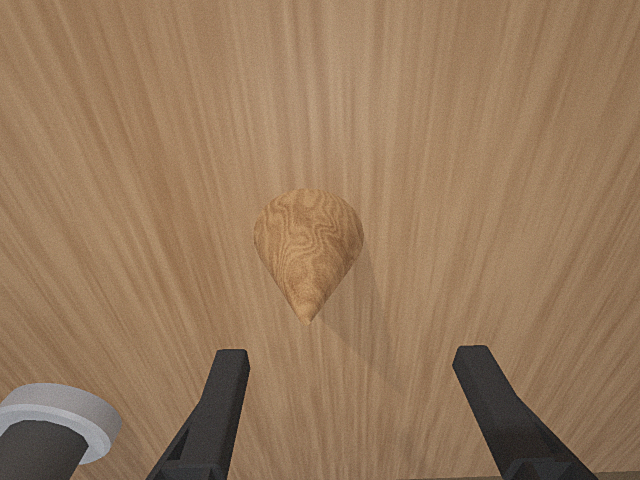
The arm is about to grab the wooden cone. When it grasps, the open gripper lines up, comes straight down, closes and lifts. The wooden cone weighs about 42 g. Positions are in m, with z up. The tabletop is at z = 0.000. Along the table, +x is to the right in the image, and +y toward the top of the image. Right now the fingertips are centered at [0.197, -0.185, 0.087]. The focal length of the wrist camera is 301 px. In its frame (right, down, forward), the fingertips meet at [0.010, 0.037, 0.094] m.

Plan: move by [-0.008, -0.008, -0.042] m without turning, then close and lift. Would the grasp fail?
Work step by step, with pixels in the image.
Open fingertips: [250, 290] and [393, 288]
Their height above the table: 0.044 m
Way in: clear.
The fingers overlap it by 0.019 m from their tips.
Width at the pads: 0.020 m
Once gripped, the pads press on it about 25° from head-on.
Weight: about 42 g
Center of mass: [308, 256], 0.001 m horizontally from the middle of where it's gripped
The pads can hold that.
Answer: No

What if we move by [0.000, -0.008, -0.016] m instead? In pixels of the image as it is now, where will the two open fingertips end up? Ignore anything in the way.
[260, 335] and [431, 332]

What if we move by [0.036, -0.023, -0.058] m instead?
[346, 292] and [469, 290]
